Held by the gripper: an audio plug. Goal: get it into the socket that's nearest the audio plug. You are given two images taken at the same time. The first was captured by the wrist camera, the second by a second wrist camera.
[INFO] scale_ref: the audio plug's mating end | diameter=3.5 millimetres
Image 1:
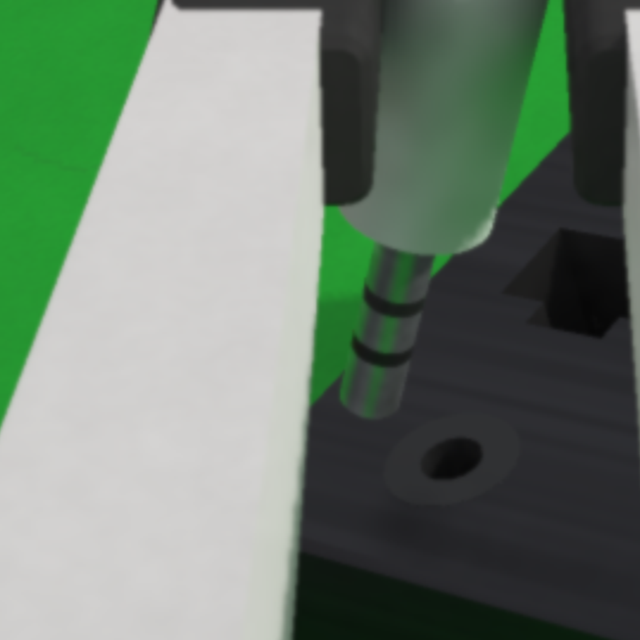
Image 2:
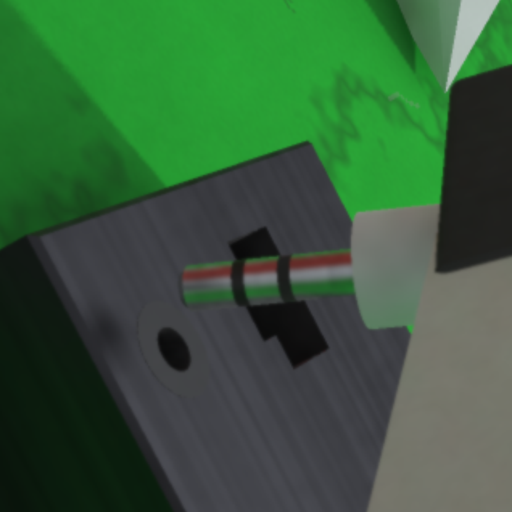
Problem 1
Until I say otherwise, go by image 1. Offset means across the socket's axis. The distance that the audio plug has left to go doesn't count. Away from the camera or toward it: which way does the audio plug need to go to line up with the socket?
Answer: toward
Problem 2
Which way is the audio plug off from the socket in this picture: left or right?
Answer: left
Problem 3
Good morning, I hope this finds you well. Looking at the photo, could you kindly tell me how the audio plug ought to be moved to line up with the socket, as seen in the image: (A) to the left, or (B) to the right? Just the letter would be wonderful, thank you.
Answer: B
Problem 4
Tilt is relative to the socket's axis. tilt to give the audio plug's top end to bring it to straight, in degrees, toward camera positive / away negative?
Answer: -6.0°
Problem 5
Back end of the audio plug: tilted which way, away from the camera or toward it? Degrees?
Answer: Toward the camera, 6.0°
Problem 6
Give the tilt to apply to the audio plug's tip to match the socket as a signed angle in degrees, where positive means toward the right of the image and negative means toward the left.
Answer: +24.4°
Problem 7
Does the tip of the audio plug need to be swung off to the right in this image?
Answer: Yes.
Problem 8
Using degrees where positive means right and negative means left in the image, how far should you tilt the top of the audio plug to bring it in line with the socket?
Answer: -24.4°
